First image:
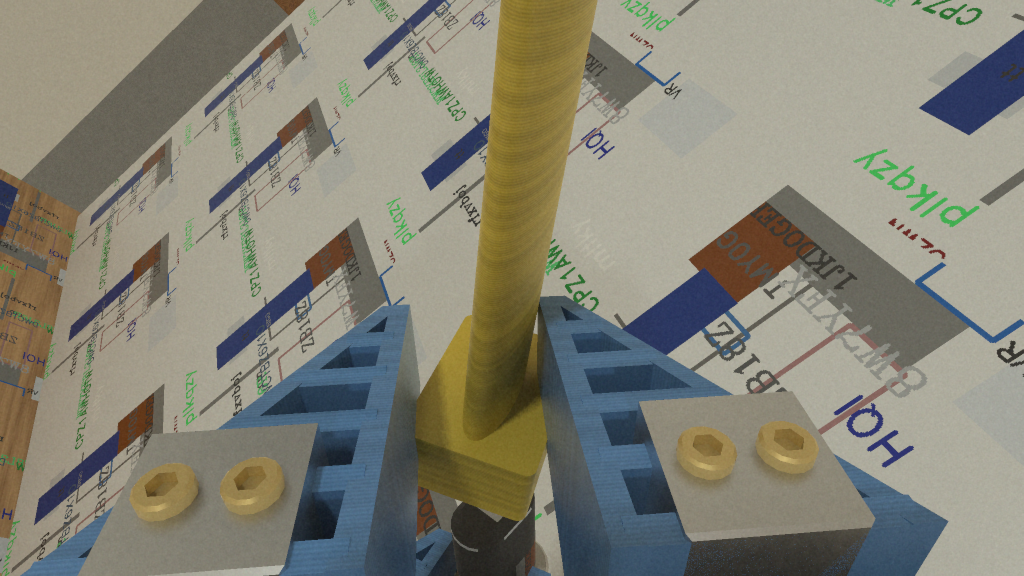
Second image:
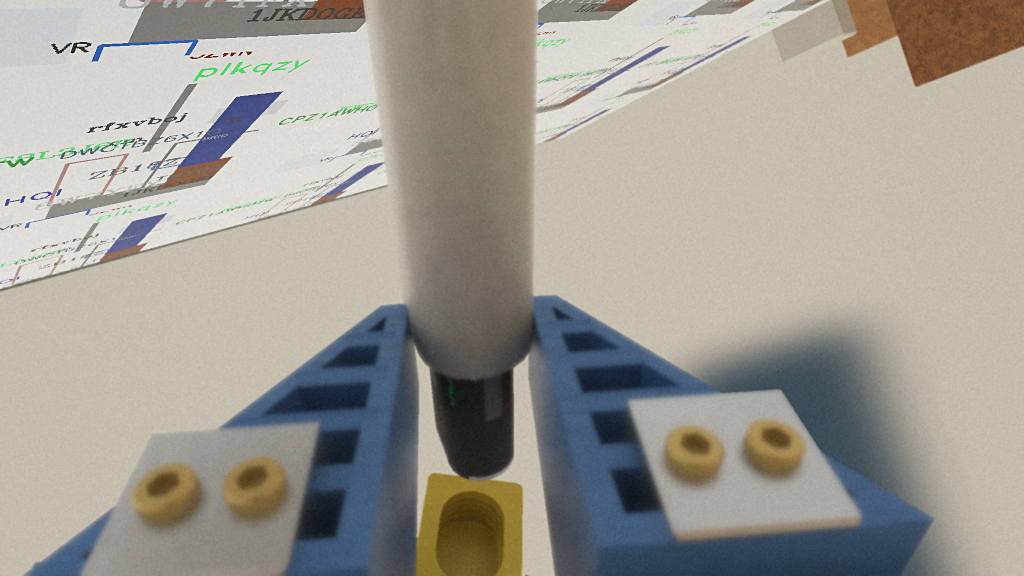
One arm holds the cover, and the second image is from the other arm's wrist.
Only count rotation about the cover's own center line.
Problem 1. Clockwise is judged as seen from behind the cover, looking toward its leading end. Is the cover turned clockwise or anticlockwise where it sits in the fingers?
Clockwise
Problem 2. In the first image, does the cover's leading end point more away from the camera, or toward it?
Away
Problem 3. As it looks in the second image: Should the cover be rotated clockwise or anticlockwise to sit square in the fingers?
Clockwise
